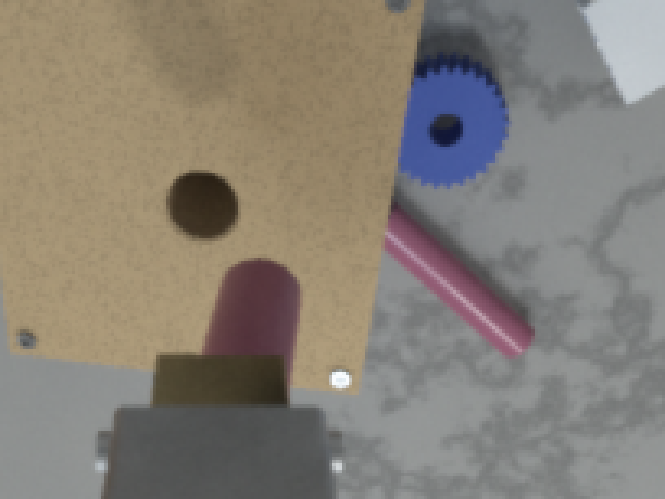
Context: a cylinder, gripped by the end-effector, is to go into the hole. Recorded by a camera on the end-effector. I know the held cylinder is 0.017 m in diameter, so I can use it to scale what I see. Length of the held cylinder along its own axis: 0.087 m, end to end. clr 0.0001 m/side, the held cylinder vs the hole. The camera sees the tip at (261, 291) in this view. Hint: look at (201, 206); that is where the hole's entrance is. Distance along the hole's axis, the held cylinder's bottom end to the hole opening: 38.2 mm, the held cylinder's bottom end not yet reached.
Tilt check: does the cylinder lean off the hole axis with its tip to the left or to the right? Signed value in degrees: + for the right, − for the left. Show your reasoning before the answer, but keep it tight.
Tip at (261, 291)
20 mm back along its center line: (250, 344)
If it were straight, that would be at (250, 344)
The difference has a component of 0.0 px to the right
At about 5.35 px/mm, that's 0.0 / 5.35 = 0.0 mm
Its rear end leans asin(0.0 / 20) = 0° that way
=> 0
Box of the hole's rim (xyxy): [166, 172, 237, 239]
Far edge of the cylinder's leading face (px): (252, 317)
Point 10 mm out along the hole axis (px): (194, 225)
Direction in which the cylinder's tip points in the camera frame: [0.09, -0.60, 0.79]
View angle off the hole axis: 26°
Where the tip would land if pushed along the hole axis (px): (277, 211)
